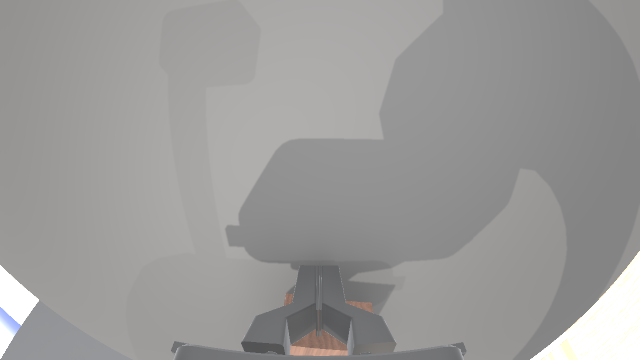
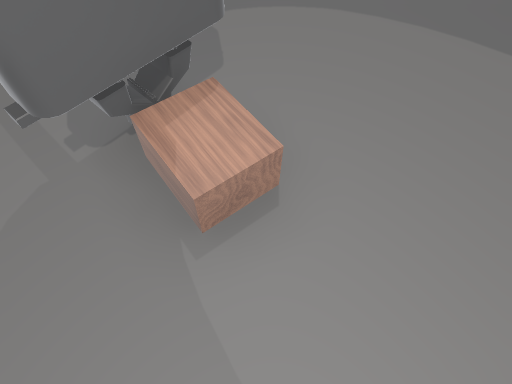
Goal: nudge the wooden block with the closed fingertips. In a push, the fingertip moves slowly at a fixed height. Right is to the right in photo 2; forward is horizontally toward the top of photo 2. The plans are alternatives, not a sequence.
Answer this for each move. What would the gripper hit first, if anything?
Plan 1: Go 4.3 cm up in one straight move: Nothing
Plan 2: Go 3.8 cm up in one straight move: Nothing
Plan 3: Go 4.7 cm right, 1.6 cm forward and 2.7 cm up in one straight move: The wooden block
